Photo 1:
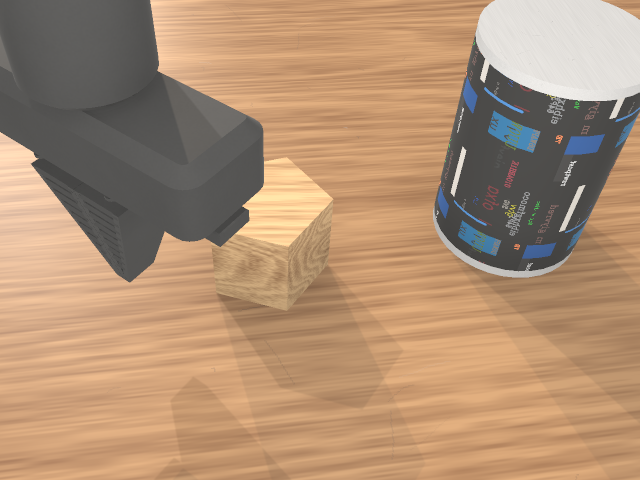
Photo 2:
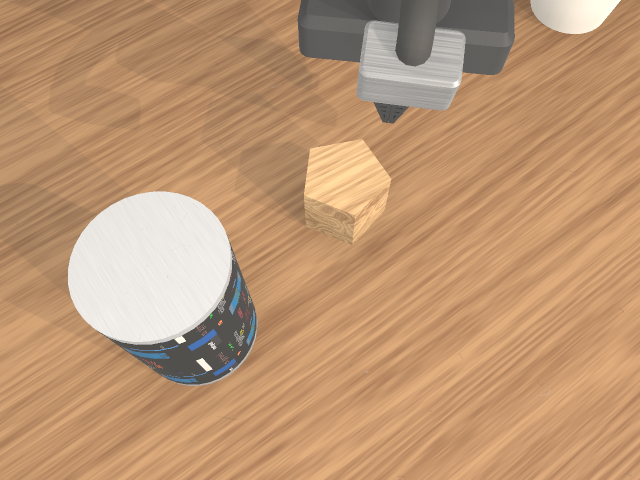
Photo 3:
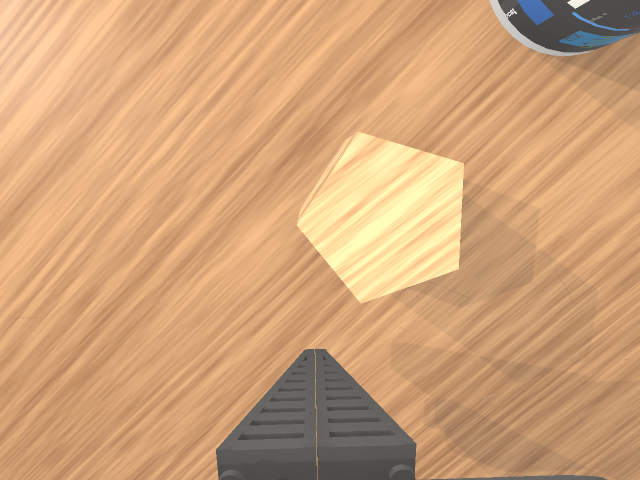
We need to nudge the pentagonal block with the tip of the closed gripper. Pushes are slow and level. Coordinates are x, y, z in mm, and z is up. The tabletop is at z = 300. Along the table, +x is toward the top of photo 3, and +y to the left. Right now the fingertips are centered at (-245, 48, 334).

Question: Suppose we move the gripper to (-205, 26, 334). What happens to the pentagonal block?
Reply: It slides, and turns counterclockwise by about 10° (seen from above).

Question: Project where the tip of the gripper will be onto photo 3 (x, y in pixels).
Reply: (373, 267)

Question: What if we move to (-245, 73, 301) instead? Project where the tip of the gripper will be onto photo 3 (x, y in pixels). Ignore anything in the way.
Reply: (261, 326)

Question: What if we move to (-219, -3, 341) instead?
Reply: (459, 309)

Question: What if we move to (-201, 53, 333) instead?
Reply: (299, 254)
